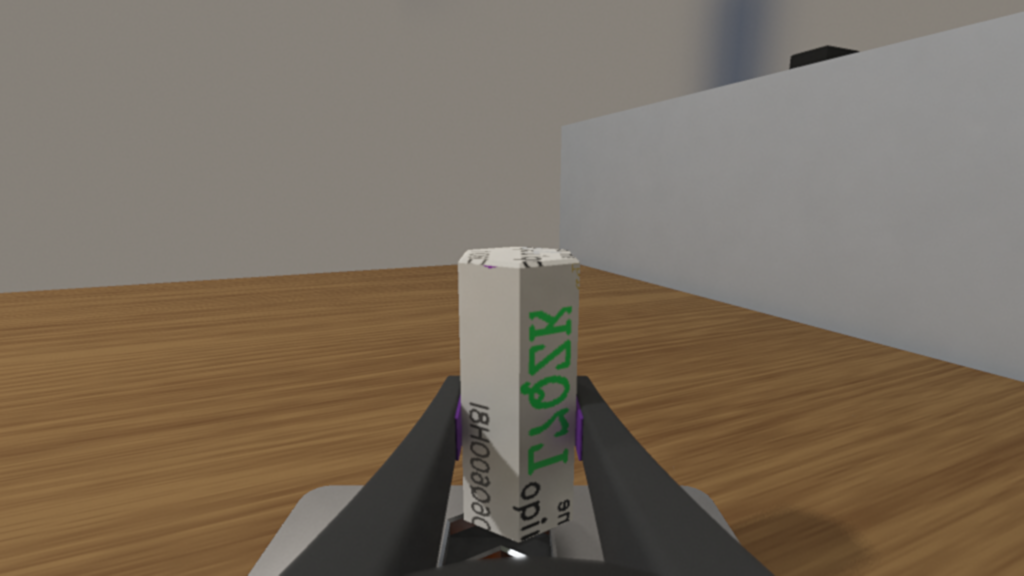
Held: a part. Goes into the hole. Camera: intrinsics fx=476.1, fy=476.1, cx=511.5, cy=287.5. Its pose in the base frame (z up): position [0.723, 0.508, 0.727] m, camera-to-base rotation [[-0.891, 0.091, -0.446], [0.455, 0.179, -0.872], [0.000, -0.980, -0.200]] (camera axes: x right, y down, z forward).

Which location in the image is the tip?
[517, 502]

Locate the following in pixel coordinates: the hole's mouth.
[499, 541]

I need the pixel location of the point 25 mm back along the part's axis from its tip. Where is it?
[518, 434]

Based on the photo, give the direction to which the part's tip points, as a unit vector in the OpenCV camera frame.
[0.00, 0.98, 0.20]

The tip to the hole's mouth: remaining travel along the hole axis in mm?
10 mm

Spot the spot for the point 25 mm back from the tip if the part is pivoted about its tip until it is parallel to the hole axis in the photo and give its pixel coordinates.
[518, 434]

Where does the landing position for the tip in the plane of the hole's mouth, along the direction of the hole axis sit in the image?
[517, 529]

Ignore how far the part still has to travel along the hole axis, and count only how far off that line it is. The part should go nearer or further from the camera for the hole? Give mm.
Nearer, 5 mm.

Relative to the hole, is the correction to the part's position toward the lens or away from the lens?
Toward the lens

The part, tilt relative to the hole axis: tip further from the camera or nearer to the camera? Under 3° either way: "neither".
neither

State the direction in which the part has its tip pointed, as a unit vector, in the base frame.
[0.00, 0.00, -1.00]

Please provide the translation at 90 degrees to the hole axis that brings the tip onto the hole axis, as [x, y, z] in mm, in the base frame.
[8.0, 1.9, 0.0]

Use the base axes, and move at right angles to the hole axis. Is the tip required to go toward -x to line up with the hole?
no
